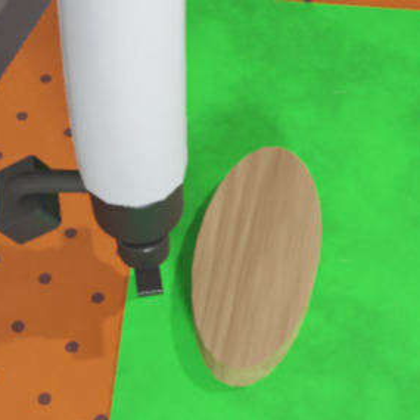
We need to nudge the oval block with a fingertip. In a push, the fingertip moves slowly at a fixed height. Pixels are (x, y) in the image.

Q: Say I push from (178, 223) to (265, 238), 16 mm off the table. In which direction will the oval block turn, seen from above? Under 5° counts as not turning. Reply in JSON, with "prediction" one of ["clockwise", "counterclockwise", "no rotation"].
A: {"prediction": "clockwise"}
